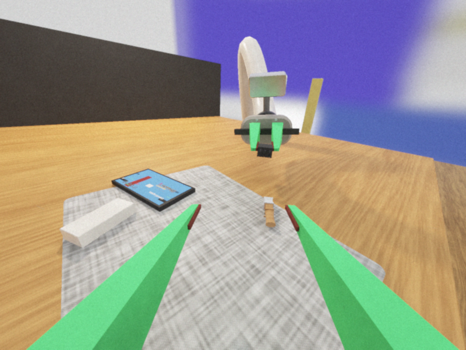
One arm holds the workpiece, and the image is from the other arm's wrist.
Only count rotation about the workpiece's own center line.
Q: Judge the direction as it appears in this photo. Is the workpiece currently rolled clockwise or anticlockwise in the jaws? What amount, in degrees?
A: 5 degrees clockwise
